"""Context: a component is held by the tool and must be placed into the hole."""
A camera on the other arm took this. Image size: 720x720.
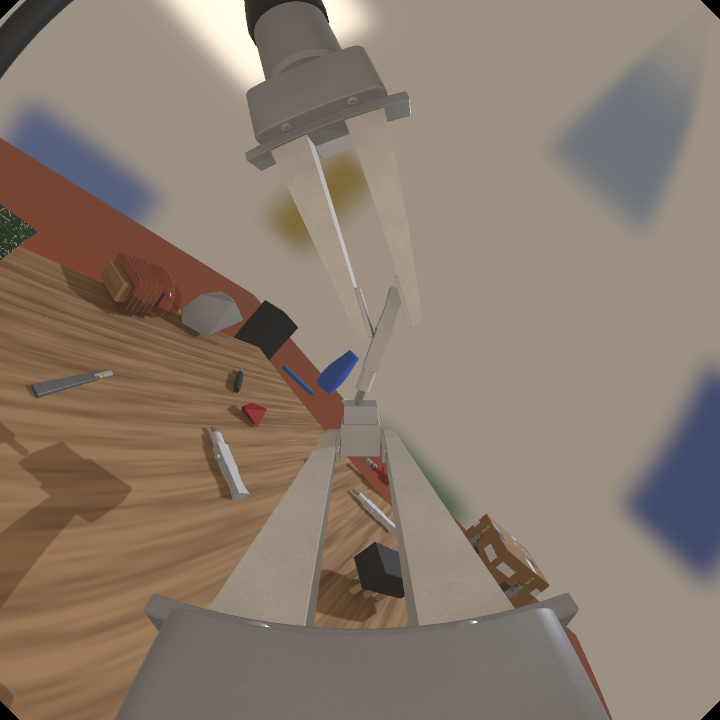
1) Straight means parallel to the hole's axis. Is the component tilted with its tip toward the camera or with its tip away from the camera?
It's tilted 4° with its tip toward the camera.

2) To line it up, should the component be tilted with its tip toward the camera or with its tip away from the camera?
Tilt it 4° with its tip away from the camera.

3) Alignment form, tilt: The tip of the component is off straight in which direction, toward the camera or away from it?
The tip is off straight by 4° toward the camera.

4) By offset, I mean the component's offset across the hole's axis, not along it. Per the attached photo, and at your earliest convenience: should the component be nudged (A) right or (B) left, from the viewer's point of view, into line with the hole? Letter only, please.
A

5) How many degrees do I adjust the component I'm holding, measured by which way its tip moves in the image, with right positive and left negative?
20°

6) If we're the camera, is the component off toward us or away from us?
toward us
